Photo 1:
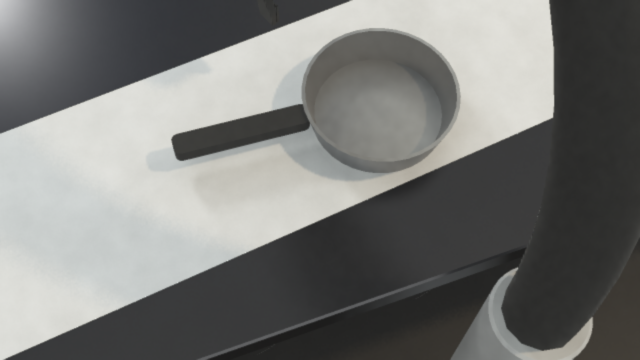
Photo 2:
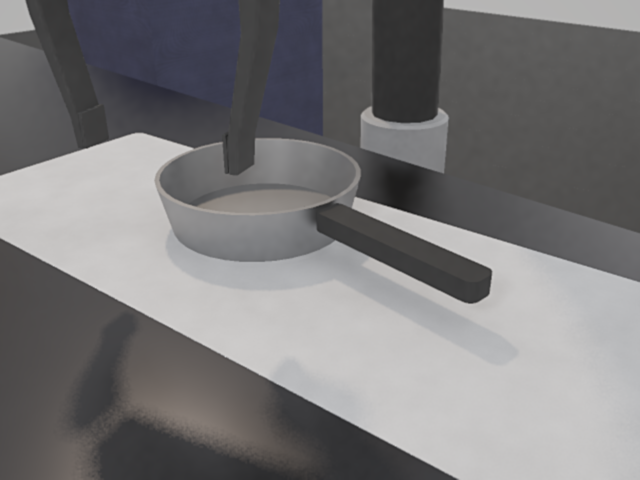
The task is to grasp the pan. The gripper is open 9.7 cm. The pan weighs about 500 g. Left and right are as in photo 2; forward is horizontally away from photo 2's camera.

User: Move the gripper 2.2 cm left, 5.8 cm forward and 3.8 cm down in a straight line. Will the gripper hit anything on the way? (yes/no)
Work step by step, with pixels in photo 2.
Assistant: Path of the gripper's tip: (163, 155) to (155, 178)
Height above the table: 8.8 cm to 5.0 cm
Nothing is in the way.
Answer: no
